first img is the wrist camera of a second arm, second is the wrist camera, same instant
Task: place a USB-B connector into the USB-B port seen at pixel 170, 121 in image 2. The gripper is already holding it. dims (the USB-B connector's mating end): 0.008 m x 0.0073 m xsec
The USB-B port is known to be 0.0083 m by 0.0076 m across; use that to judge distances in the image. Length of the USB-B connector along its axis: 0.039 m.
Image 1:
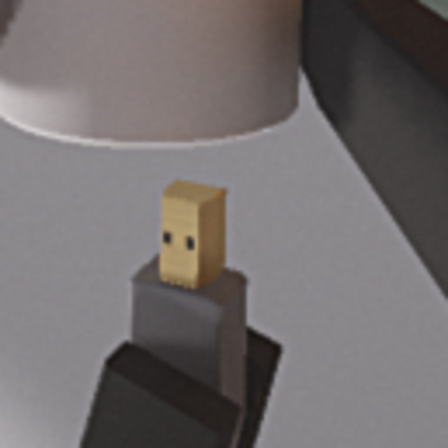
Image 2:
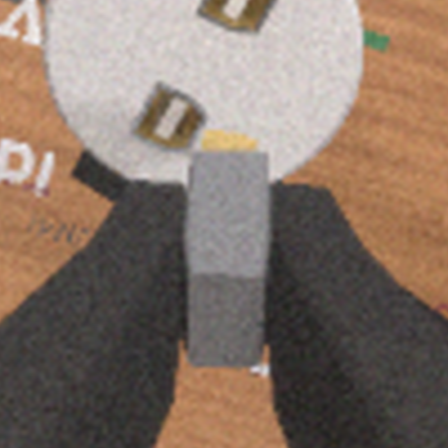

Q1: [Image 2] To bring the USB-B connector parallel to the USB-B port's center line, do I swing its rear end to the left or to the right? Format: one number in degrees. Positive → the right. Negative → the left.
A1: 0.0

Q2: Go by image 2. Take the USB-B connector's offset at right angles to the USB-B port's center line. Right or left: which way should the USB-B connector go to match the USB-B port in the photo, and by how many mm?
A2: Left, 8.7 mm

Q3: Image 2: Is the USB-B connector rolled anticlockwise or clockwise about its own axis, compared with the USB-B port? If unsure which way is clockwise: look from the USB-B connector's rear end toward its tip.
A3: Anticlockwise

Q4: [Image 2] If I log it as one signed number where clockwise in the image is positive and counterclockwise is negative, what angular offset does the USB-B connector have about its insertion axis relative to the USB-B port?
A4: -26.6°

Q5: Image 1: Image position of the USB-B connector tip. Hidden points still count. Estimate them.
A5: [190, 191]

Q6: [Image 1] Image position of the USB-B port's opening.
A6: [216, 102]

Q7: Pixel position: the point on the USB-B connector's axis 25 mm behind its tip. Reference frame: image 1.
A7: [186, 363]

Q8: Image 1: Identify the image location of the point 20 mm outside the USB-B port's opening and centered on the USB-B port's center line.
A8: [213, 233]

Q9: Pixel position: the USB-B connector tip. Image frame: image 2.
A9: [229, 156]

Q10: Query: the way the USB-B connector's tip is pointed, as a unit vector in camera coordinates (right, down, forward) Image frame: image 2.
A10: [0.02, -0.42, 0.91]

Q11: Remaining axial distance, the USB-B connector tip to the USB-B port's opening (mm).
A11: 10.7 mm

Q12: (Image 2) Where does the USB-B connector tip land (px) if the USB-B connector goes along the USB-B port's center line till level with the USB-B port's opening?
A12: [230, 122]

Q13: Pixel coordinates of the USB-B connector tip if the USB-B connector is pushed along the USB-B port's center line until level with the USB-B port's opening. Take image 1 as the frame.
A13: [192, 117]
